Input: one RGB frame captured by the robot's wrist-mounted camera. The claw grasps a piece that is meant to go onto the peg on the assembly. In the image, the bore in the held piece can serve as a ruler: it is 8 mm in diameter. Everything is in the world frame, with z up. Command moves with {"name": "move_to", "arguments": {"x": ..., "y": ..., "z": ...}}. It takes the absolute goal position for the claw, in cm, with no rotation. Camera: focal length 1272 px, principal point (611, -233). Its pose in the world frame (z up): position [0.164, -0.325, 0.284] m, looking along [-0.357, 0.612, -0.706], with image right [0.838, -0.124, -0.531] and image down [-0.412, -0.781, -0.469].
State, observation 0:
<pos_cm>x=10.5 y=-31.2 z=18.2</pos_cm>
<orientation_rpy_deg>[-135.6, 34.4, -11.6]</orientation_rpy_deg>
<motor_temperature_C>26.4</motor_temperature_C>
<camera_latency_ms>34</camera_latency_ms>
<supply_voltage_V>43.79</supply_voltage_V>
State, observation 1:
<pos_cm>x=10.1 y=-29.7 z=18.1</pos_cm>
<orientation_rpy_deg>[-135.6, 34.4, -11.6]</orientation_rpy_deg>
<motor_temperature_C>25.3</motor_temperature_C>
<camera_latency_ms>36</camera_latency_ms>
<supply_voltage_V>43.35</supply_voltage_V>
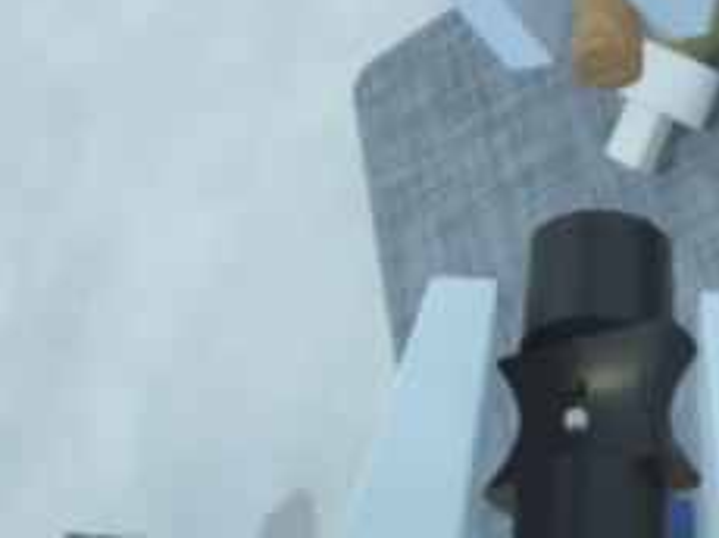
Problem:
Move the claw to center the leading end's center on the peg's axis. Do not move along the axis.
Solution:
{"name": "move_to", "arguments": {"x": 10.1, "y": -29.7, "z": 18.1}}

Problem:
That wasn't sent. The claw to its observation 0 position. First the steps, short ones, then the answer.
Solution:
Now at x=10.1 y=-29.7 z=18.1
Move by x=0.4 y=-1.5 z=0.1
x: 10.1 + 0.4 = 10.5
y: -29.7 - 1.5 = -31.2
z: 18.1 + 0.1 = 18.2
Final answer: {"name": "move_to", "arguments": {"x": 10.5, "y": -31.2, "z": 18.2}}

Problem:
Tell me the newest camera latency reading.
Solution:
36 ms
